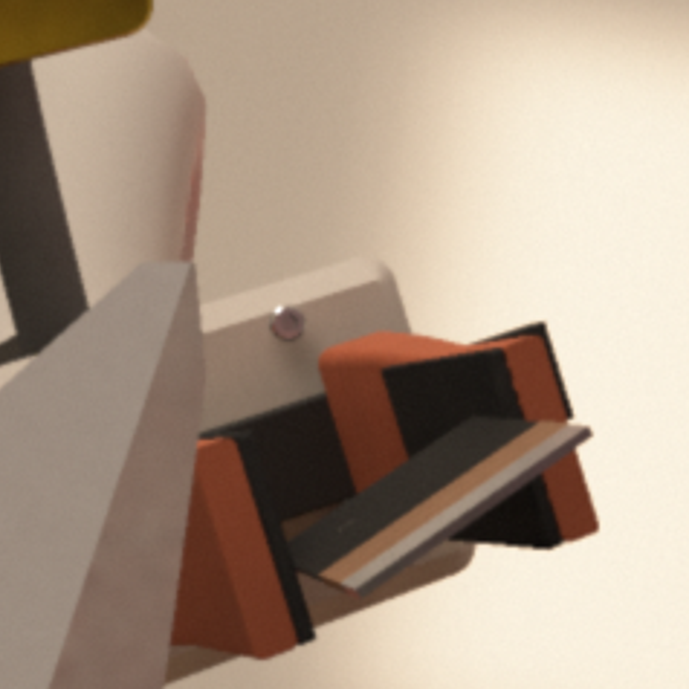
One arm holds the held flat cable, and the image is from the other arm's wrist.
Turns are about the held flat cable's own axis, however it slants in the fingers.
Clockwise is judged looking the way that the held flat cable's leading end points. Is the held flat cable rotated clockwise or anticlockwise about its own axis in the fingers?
Clockwise
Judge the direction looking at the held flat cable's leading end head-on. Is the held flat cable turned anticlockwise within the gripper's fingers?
Yes
